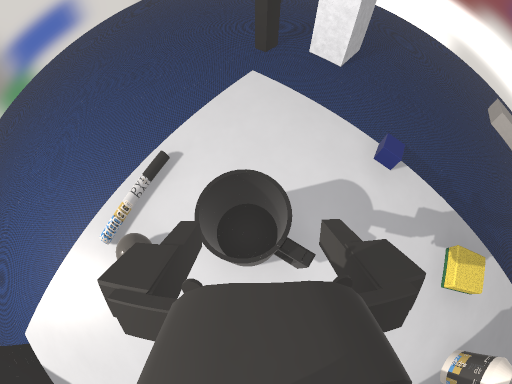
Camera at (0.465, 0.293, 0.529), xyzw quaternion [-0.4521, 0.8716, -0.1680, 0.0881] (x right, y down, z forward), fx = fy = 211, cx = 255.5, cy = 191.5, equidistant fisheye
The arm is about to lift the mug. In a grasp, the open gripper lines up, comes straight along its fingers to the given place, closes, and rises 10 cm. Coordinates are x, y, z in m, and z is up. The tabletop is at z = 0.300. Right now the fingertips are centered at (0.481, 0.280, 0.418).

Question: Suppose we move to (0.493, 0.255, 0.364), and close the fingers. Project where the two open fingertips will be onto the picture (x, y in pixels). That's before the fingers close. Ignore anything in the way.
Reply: (236, 217) and (314, 215)

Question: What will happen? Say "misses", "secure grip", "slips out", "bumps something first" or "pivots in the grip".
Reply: secure grip

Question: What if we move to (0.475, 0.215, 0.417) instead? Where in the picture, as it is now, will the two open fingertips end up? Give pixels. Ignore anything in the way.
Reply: (299, 179) and (389, 180)

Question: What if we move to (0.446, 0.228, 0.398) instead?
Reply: (306, 237) and (390, 231)

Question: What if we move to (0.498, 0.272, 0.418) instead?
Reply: (197, 201) and (310, 200)

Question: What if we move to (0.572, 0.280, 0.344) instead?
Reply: (176, 173) and (238, 171)
